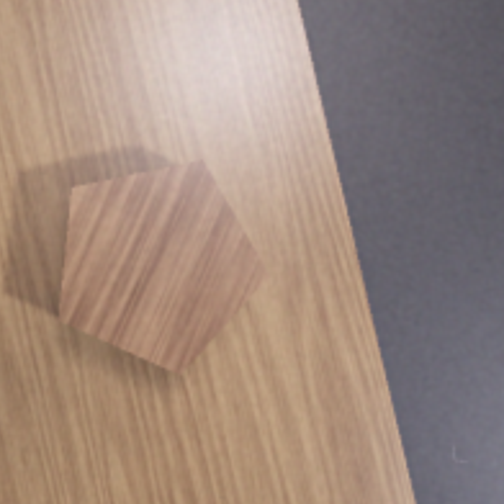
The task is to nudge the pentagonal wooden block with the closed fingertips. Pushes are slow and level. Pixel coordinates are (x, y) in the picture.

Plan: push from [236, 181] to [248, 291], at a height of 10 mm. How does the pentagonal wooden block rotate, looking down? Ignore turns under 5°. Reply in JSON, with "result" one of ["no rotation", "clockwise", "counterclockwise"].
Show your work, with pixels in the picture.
In the picture, it goes mostly down.
The center of mass is at [155, 264].
The push's line passes right of the center of mass.
Pushing down, right of the center of mass, turns it clockwise.
Answer: {"result": "clockwise"}
